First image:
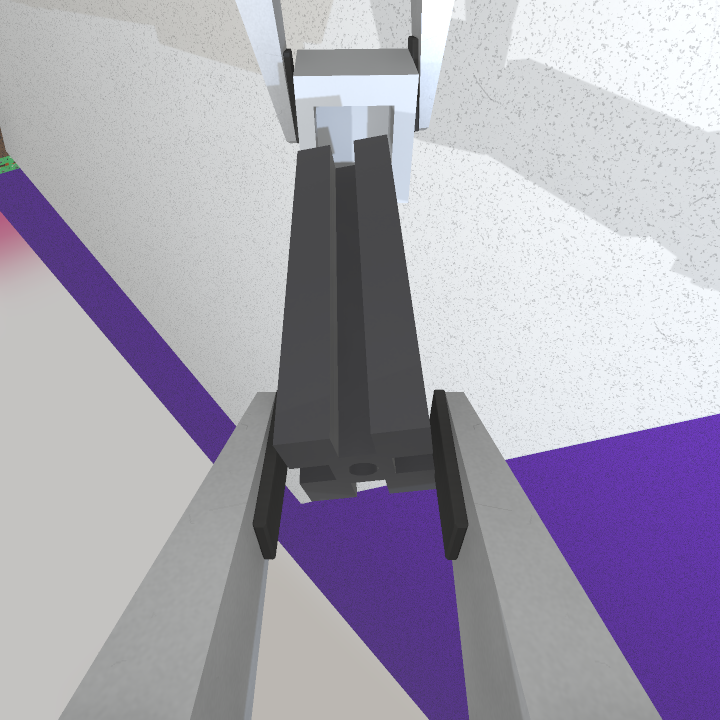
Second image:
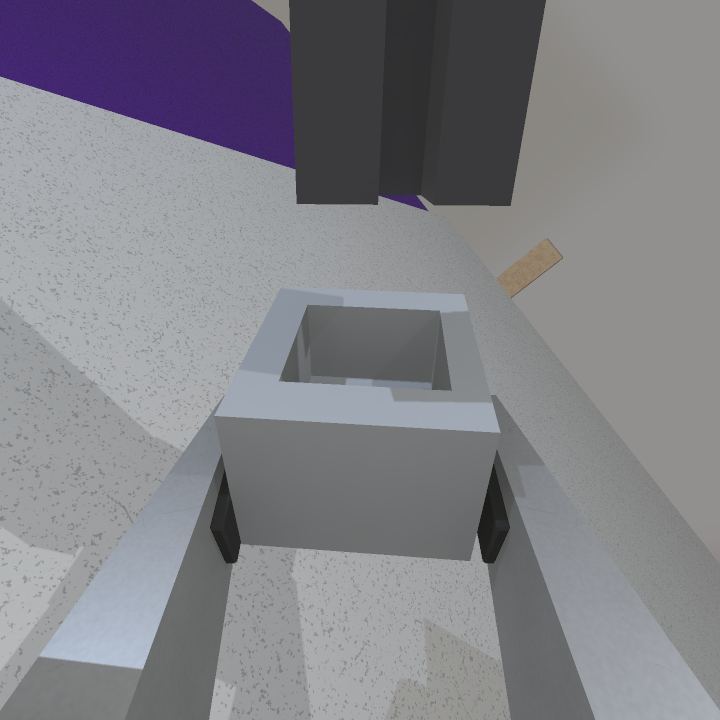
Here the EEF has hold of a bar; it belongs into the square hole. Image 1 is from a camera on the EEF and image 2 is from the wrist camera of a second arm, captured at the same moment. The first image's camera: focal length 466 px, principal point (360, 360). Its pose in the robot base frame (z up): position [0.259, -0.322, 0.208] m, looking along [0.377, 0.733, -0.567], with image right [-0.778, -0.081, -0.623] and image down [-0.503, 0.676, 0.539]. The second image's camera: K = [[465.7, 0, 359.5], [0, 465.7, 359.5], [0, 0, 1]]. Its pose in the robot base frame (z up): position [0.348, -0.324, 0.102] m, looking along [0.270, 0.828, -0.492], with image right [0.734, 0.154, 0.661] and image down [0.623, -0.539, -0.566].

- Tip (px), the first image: (350, 183)
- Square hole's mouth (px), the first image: (354, 147)
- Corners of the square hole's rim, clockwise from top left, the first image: (313, 106), (394, 105), (390, 182), (318, 184)
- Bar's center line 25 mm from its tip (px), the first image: (352, 227)
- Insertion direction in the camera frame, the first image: [-0.05, -0.74, 0.67]
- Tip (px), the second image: (389, 188)
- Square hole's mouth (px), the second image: (369, 341)
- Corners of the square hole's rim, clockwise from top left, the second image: (307, 304), (439, 310), (451, 390), (278, 381)
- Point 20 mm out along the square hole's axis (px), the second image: (371, 245)
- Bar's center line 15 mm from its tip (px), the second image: (394, 83)
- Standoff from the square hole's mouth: 29.8 mm
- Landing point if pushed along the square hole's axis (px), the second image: (382, 342)
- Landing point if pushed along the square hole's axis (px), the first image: (347, 147)
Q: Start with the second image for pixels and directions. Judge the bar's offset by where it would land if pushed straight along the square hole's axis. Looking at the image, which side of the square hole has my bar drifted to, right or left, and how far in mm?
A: Right, 2.6 mm
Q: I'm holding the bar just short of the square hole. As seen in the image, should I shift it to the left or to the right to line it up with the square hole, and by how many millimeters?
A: To the left, 2.6 mm
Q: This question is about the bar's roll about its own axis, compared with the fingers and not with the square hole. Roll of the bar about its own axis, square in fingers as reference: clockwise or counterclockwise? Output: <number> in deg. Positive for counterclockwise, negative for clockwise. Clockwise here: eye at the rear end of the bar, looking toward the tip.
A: 9.6
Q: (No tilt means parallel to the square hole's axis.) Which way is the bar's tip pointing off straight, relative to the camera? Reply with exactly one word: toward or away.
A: toward
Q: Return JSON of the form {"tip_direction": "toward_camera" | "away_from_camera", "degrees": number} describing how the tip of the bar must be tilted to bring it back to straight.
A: {"tip_direction": "away_from_camera", "degrees": 4.9}
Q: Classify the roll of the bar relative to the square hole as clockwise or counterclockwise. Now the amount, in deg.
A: 9.9° counterclockwise
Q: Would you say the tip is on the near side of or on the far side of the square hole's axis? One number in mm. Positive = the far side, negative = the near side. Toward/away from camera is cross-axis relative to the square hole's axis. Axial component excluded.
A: -0.1
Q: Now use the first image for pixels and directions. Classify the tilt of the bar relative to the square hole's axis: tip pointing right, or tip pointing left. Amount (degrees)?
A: 0.7° right
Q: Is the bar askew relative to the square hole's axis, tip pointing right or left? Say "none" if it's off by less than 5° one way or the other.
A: none
